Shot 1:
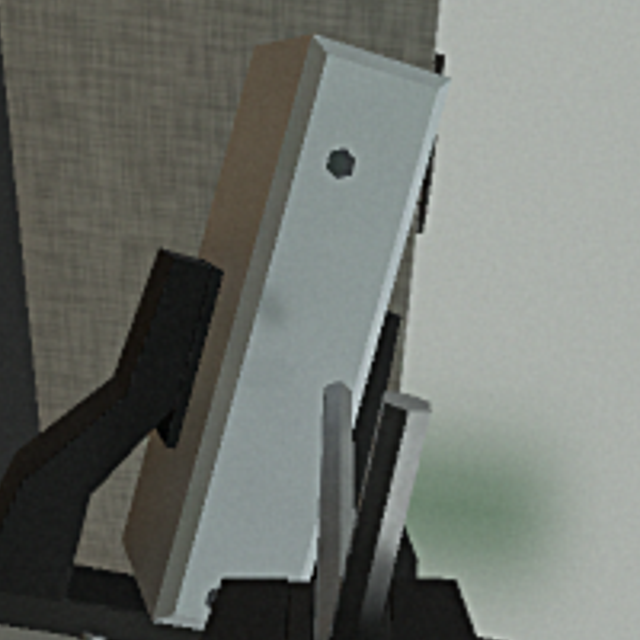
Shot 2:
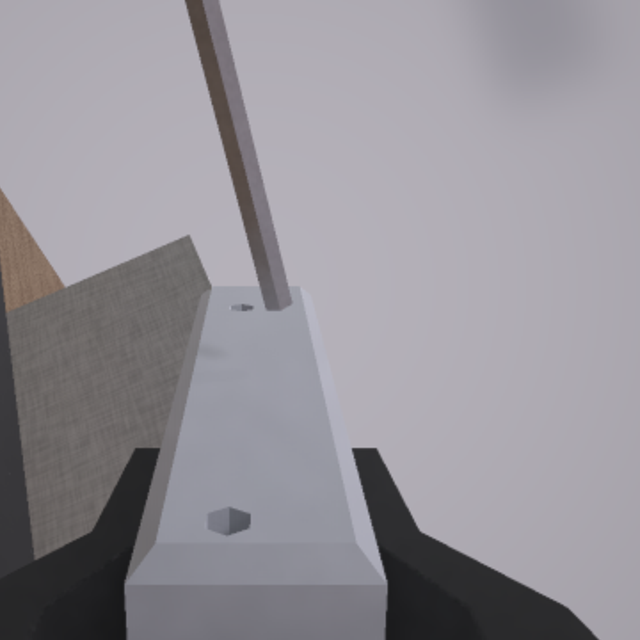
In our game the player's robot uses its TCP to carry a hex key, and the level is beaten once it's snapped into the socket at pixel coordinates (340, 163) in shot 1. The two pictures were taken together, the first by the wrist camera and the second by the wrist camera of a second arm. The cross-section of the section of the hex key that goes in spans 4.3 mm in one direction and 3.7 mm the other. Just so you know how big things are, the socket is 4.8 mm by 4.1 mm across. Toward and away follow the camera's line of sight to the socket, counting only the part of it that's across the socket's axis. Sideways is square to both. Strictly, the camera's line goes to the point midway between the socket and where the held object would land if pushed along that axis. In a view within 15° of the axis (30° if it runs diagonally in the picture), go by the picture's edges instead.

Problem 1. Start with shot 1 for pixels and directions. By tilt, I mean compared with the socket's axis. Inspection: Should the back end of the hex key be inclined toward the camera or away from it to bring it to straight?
The back end should be inclined 12° away from the camera.
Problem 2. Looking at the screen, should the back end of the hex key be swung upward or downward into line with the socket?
upward
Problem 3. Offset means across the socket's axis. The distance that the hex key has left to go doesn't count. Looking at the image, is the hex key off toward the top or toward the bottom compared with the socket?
It's off toward the bottom of the image.
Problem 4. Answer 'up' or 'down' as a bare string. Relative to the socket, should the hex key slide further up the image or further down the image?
up
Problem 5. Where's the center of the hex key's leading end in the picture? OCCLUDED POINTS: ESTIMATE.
[337, 394]
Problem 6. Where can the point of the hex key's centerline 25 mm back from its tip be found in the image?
[336, 460]
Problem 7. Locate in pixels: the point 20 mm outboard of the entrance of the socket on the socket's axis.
[382, 169]
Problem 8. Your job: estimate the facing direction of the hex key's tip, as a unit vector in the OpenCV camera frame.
[0.01, -0.28, 0.96]
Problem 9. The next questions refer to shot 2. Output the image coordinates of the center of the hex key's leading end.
[278, 304]
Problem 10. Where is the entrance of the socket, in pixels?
[241, 307]
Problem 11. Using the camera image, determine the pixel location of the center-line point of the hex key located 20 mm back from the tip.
[244, 168]
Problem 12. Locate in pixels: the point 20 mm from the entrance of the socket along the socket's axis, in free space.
[241, 199]
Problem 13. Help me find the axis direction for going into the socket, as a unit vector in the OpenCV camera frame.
[0.00, 0.97, 0.26]
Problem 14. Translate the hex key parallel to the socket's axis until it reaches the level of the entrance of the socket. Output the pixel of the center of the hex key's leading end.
[278, 373]
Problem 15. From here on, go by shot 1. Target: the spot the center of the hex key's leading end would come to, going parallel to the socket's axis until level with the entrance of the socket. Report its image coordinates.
[318, 380]
